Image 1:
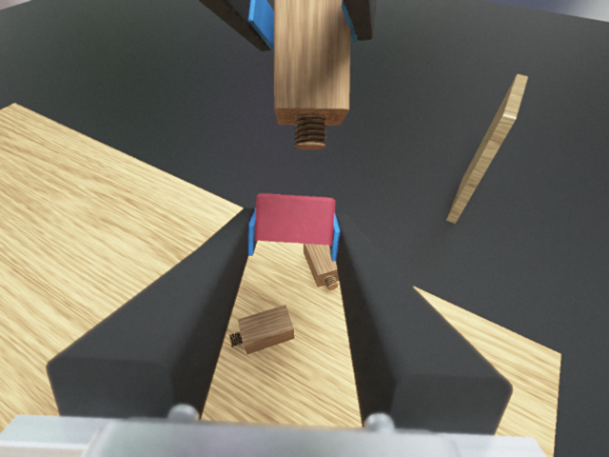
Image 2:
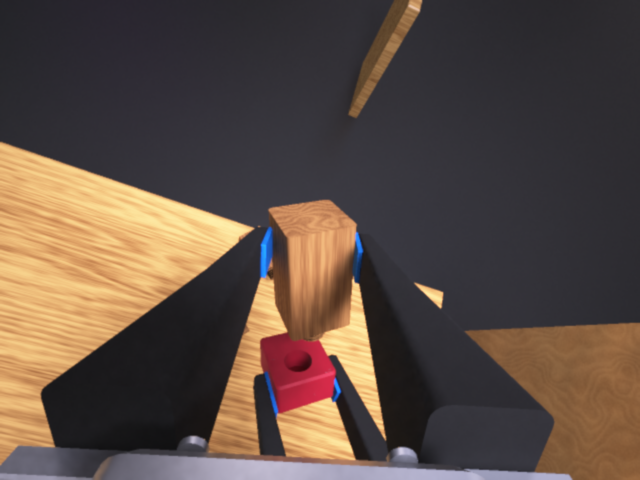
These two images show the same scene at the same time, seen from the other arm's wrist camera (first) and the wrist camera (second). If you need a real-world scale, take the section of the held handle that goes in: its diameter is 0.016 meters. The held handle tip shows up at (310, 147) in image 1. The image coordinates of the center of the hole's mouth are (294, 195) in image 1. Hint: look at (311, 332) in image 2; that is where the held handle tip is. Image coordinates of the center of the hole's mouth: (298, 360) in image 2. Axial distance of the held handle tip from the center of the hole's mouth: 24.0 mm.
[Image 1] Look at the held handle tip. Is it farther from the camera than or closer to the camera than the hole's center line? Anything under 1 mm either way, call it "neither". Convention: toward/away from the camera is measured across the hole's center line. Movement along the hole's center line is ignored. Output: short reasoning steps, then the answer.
Image 1: tip at (310, 147), hole at (294, 195)
Image 2: tip at (311, 332), hole at (298, 360)
Let g be the gap along the axis, d the offset away from image 1's camera, and s the offset to the right in image 1
s ≈ 6.1 mm
In image 1 it looks 24.0 mm out along the axis: 1.0 g + 0.01 d = 24.0
In image 2 it looks 15.7 mm out along the axis: 0.67 g + 0.7 d + 0.26 s = 15.7
Solving: g = 24.0 mm, d = -2.8 mm
Answer: Closer
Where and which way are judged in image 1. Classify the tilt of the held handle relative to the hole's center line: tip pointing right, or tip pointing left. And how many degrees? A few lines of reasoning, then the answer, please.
Tip at (310, 147)
50 mm back along its center line: (311, 40)
If it were straight, that would be at (317, 40)
The difference has a component of 6.3 px left
At about 2.1 px/mm, that's 6.3 / 2.1 = 3.0 mm
Its back end leans asin(3.0 / 50) = 3° that way, so its tip points right
Answer: Right, 3°
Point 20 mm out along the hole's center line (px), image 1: (297, 155)
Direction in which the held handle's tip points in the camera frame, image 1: [-0.01, 1.00, 0.09]
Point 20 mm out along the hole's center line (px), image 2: (299, 336)
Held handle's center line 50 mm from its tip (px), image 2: (310, 258)
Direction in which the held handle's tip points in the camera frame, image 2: [-0.01, 0.87, 0.49]
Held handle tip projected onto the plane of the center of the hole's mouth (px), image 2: (309, 361)
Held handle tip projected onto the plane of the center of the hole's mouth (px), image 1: (306, 196)
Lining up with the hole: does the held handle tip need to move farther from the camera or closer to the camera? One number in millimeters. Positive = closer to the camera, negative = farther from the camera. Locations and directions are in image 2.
-0.3
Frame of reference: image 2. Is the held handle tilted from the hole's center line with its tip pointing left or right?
Right
